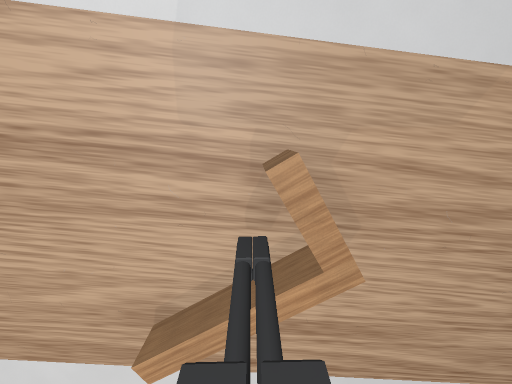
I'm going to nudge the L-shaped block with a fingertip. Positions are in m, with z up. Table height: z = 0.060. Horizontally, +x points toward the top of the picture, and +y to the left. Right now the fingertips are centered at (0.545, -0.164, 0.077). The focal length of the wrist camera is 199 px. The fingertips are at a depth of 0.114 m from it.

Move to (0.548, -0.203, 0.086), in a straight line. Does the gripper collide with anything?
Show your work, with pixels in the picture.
Path of the gripper's tip: (252, 246) to (327, 250)
Height above the table: 0.017 m to 0.026 m
After 0.022 m, a finger hits the L-shaped block at (305, 238).
Answer: Yes.

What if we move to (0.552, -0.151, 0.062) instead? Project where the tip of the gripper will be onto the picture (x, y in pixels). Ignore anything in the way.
(233, 224)

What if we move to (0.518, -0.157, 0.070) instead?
(242, 279)

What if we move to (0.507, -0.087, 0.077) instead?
(129, 303)
